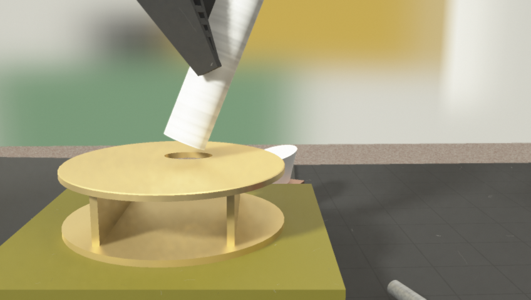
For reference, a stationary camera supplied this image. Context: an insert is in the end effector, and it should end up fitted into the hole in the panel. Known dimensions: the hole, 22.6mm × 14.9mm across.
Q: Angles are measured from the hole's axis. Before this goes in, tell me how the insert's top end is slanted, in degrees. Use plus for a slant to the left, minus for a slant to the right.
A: -22.4°

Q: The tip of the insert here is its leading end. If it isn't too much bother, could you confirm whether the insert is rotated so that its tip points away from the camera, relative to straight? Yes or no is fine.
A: No

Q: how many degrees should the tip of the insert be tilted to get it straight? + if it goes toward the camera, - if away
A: -4.5°

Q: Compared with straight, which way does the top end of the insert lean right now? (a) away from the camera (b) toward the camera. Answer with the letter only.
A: a

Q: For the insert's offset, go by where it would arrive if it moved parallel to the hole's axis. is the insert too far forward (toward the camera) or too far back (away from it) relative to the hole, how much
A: too far forward, 4.9 mm

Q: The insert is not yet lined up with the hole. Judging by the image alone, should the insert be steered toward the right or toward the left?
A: Toward the right
